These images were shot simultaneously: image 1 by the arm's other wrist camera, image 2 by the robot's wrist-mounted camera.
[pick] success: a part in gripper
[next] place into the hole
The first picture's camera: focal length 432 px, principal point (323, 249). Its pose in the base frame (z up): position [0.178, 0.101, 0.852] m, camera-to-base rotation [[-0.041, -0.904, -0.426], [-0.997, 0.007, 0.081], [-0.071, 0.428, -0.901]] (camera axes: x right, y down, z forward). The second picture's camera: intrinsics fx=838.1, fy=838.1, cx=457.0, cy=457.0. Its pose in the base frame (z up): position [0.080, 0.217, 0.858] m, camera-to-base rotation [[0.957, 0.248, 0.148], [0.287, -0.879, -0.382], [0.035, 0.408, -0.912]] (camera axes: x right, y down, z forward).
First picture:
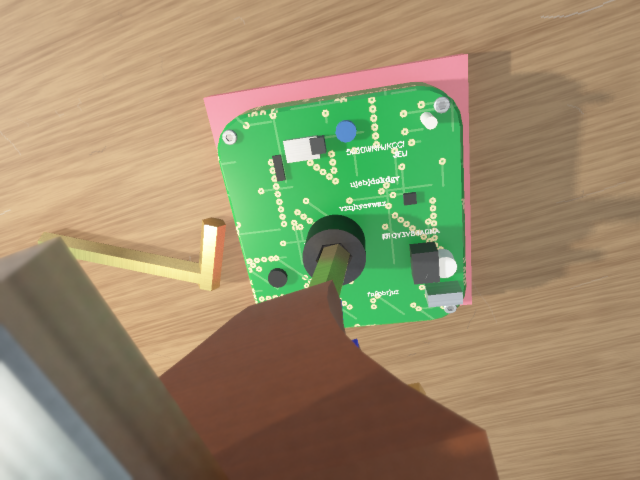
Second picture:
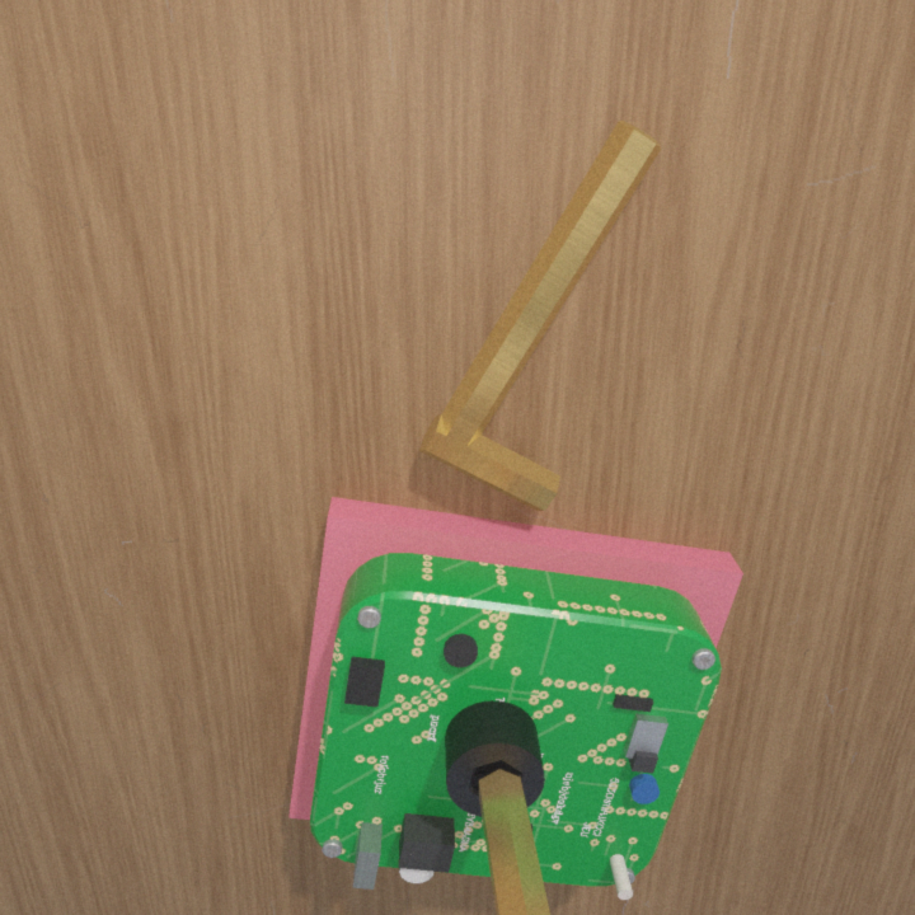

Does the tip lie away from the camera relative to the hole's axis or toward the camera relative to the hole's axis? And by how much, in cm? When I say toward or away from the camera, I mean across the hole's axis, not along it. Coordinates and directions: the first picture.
0.1 cm toward
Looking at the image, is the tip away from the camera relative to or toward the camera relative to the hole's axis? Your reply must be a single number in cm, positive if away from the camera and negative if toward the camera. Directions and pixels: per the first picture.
-0.1
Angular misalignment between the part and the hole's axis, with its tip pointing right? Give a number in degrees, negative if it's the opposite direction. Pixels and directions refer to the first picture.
5
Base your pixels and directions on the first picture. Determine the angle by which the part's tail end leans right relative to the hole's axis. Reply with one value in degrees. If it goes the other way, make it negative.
-5
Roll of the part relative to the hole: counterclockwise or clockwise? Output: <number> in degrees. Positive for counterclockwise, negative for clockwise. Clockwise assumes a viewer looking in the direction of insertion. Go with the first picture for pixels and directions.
11
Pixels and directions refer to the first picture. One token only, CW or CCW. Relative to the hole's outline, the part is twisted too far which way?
CCW
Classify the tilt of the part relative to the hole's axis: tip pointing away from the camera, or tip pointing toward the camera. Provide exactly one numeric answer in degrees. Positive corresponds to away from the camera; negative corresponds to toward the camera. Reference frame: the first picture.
1
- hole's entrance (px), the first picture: (334, 258)
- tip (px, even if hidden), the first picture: (335, 256)
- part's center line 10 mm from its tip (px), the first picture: (330, 272)
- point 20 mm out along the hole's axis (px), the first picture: (330, 295)
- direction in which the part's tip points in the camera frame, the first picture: [0.16, -0.41, 0.90]
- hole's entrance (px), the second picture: (495, 781)
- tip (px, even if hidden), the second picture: (499, 786)
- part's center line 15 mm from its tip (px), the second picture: (510, 850)
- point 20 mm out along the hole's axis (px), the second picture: (505, 876)
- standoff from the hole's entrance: 0.0 cm
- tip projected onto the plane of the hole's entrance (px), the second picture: (499, 784)
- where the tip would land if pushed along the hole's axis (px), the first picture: (335, 256)
